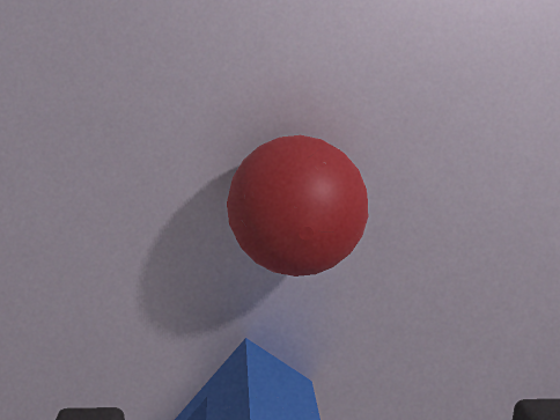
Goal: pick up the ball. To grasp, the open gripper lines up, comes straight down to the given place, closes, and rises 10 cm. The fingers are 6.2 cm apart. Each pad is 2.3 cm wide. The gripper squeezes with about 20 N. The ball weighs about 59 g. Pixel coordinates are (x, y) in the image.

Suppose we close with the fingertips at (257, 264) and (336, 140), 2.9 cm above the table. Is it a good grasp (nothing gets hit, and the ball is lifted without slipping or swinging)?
Yes
